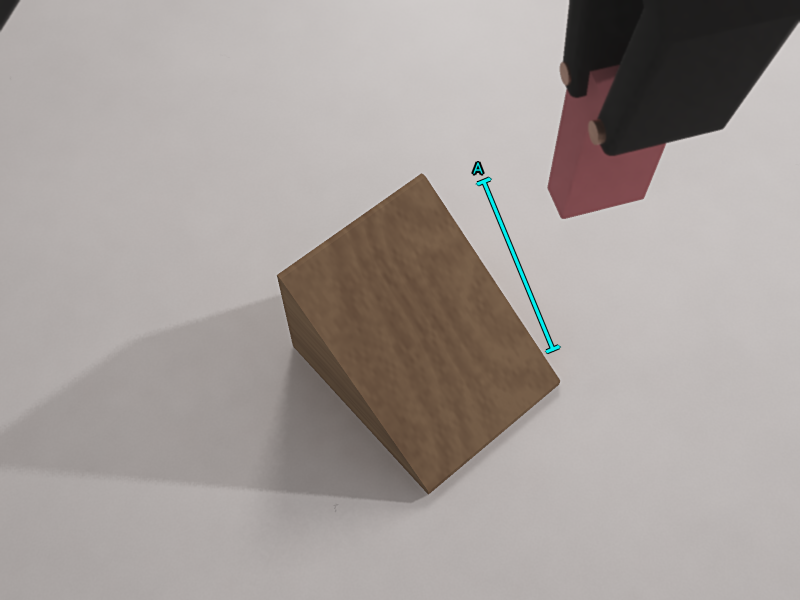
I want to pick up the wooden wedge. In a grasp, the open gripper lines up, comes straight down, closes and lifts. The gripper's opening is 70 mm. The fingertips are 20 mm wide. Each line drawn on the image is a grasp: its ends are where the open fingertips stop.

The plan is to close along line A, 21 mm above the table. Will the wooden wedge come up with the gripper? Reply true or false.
false
